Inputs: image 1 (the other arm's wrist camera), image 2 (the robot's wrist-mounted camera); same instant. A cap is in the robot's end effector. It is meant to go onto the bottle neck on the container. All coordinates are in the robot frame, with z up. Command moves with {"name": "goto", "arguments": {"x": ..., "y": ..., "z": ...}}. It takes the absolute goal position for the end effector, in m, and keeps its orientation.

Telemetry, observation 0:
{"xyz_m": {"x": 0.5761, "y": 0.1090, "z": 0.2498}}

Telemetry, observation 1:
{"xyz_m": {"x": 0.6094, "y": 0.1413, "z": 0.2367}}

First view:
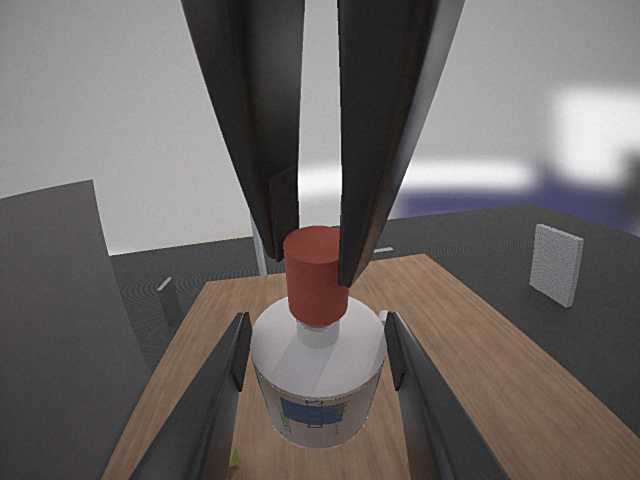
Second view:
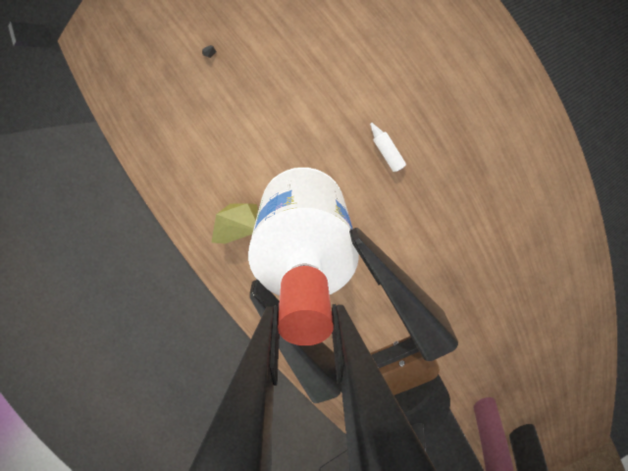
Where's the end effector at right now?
{"x": 0.6094, "y": 0.1413, "z": 0.2367}

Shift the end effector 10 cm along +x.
{"name": "goto", "arguments": {"x": 0.7094, "y": 0.1413, "z": 0.2367}}
